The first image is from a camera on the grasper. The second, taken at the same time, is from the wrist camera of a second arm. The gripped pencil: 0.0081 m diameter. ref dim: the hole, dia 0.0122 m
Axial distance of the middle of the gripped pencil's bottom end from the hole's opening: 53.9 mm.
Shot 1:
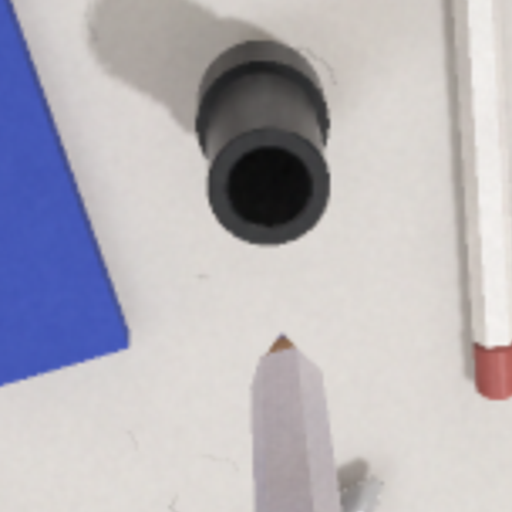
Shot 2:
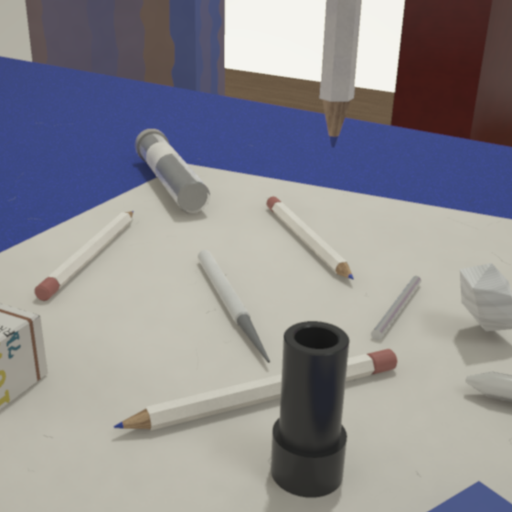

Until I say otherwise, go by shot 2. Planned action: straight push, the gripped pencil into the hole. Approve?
Yes. It's lined up and straight, so slide it straight in.
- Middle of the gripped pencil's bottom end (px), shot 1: [282, 337]
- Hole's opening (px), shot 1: [269, 188]
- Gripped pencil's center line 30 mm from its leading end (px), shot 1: [292, 457]
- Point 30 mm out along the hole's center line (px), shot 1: [276, 259]
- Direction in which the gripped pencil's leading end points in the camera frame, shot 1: [-0.04, -0.31, 0.95]
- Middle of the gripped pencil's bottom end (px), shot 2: [333, 147]
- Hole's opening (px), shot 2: [316, 336]
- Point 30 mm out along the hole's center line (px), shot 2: [323, 237]
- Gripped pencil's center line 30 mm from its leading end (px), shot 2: [342, 16]
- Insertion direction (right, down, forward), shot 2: [0.01, 0.90, 0.44]
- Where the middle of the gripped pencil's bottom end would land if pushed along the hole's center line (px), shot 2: [318, 336]
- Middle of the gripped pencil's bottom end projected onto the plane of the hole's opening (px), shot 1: [268, 192]
